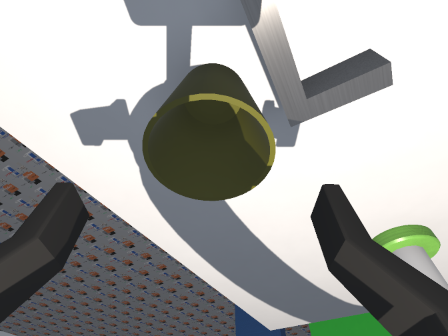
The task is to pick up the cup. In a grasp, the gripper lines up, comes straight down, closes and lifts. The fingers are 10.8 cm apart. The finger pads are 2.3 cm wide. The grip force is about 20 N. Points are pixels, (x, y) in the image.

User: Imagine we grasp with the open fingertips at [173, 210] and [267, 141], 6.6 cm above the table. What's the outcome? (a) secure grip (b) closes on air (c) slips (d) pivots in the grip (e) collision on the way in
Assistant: e
